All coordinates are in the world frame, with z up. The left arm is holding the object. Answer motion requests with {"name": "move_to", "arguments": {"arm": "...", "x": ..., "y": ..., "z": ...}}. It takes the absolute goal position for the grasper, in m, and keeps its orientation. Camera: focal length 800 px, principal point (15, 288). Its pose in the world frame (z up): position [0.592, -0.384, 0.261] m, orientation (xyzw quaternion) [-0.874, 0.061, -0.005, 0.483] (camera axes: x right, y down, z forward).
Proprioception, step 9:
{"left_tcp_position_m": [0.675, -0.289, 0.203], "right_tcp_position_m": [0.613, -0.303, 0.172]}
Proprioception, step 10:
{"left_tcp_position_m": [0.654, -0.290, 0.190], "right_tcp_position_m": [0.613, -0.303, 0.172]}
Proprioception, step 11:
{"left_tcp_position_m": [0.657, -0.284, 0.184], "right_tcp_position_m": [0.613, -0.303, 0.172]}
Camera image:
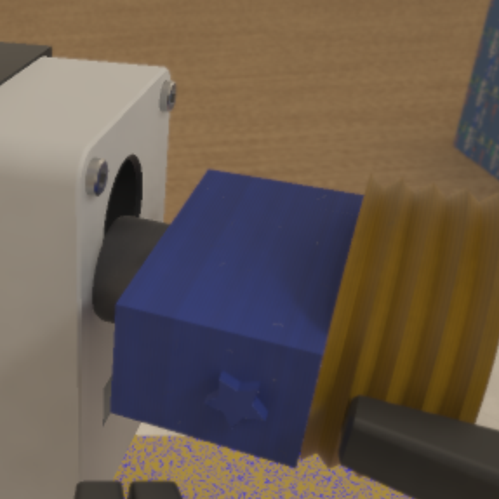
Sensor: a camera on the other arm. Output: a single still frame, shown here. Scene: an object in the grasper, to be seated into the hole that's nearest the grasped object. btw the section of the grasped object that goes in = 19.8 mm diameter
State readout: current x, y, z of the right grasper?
[0.613, -0.303, 0.172]
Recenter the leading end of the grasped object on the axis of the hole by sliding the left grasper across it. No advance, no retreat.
{"name": "move_to", "arguments": {"arm": "left", "x": 0.661, "y": -0.277, "z": 0.191}}
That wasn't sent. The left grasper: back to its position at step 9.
{"name": "move_to", "arguments": {"arm": "left", "x": 0.675, "y": -0.289, "z": 0.203}}
